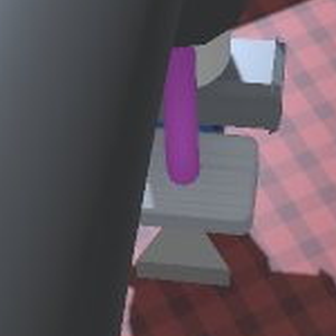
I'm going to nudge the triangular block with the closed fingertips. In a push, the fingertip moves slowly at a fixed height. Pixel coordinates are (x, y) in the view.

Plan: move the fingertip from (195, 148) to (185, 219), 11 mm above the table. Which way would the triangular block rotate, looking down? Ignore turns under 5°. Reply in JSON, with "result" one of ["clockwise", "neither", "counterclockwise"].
{"result": "neither"}
